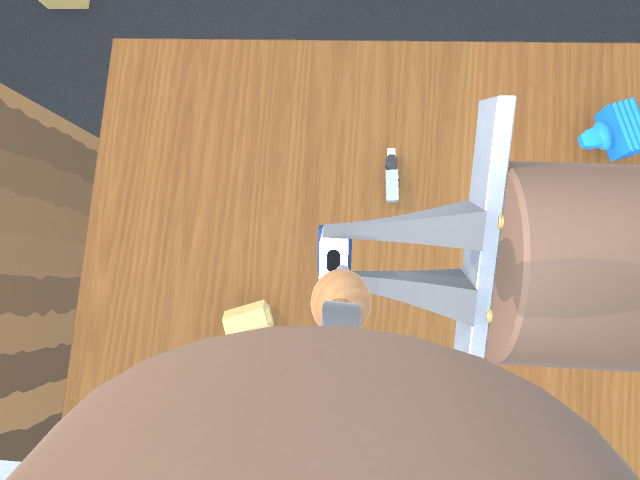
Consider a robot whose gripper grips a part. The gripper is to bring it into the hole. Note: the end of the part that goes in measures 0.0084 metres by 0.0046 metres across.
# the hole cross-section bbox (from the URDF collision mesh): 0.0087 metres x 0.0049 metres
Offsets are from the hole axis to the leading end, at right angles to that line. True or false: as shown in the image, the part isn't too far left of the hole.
True

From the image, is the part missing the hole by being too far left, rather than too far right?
No

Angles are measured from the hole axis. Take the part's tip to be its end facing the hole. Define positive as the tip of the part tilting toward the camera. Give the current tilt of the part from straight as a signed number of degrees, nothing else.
4

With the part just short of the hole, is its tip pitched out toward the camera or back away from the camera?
Out toward the camera

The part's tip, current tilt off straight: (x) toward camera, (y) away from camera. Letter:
x

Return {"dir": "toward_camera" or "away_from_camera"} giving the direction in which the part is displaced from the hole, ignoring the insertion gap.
{"dir": "away_from_camera"}
